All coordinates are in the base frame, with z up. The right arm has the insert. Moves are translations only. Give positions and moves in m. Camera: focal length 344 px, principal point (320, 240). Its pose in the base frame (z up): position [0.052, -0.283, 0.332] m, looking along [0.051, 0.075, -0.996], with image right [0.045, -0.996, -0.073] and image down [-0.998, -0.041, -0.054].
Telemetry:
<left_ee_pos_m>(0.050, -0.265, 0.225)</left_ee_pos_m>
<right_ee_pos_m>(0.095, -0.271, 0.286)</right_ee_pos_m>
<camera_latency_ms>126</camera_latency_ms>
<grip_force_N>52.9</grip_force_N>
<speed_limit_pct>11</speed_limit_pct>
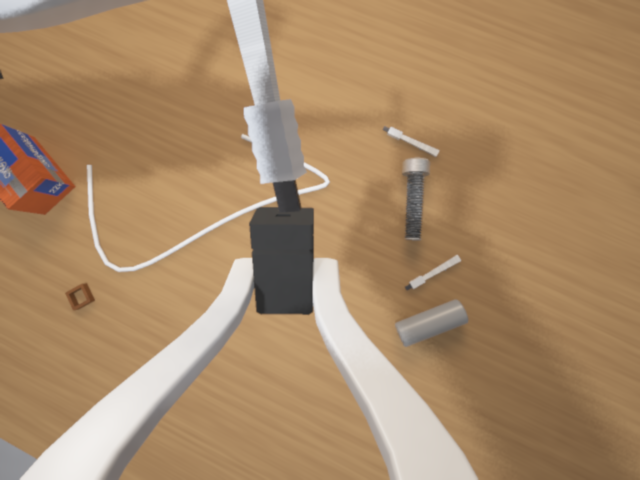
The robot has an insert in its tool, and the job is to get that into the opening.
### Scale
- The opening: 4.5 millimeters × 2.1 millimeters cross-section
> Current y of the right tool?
-0.271
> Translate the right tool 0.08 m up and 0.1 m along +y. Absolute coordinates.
(0.095, -0.171, 0.366)
